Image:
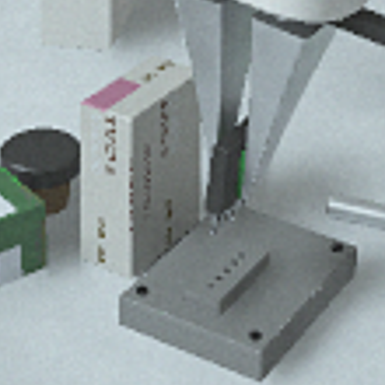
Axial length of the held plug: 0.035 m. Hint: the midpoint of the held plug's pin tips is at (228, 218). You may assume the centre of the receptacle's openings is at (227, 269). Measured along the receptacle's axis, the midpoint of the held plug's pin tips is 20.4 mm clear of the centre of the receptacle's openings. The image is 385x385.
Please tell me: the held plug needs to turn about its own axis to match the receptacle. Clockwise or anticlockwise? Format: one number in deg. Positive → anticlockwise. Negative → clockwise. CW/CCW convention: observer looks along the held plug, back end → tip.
0
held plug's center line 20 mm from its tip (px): (235, 168)
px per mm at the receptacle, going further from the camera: 1.7
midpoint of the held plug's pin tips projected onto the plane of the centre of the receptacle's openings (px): (227, 270)
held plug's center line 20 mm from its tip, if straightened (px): (230, 166)
